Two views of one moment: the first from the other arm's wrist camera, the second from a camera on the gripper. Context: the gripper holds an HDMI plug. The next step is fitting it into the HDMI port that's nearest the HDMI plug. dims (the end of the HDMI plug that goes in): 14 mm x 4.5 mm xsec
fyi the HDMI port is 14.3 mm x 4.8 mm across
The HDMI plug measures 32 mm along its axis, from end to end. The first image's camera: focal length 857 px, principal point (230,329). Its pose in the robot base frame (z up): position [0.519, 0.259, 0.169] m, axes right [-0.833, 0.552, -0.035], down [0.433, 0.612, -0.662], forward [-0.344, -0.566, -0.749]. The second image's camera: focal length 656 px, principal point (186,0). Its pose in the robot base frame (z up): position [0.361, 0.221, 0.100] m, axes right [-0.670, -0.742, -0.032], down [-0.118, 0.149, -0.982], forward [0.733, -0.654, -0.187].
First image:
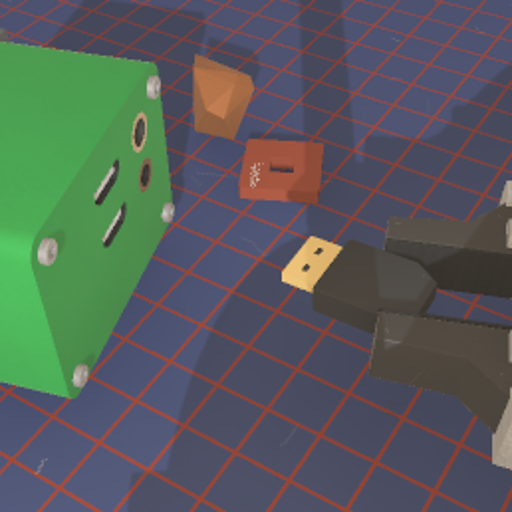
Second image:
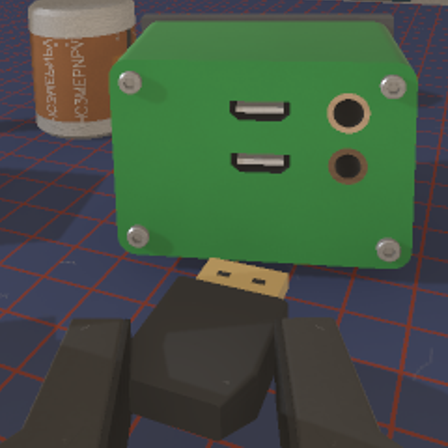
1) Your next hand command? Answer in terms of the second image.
Tilt the HDMI plug's tail end 15° right, pivoting on its leading end. Then guide it straight in.
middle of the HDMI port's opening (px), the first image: (115,226)
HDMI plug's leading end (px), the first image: (296,260)
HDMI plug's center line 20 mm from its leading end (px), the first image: (375,290)
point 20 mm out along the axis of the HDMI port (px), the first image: (193,241)
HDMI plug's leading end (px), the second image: (249,276)
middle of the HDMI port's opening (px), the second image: (260,163)
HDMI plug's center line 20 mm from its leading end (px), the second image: (206,350)
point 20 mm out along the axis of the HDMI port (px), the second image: (256,204)
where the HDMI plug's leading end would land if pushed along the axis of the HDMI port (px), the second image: (260,163)
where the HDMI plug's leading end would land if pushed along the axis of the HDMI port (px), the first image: (115,226)
